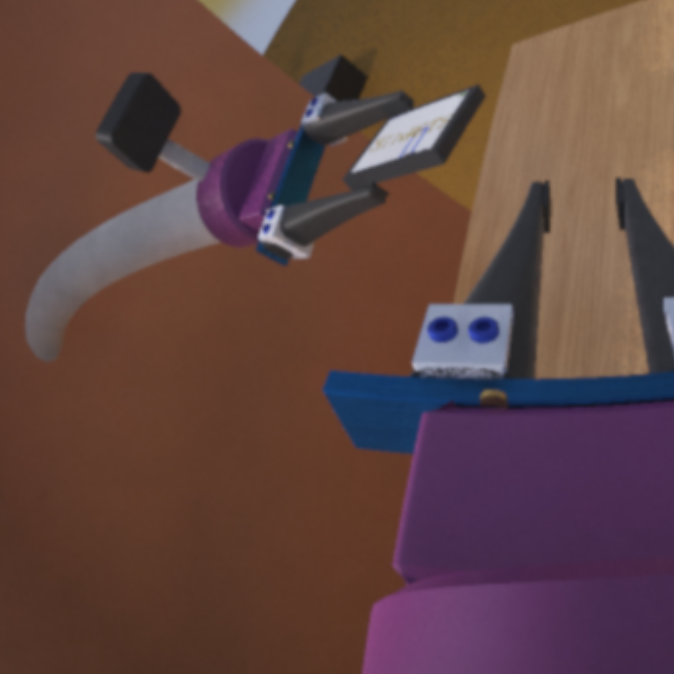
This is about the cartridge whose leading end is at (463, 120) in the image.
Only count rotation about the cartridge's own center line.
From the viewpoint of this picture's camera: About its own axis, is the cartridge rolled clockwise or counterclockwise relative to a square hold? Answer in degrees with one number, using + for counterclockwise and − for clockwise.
-18

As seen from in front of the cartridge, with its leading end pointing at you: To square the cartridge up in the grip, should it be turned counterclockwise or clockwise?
counterclockwise
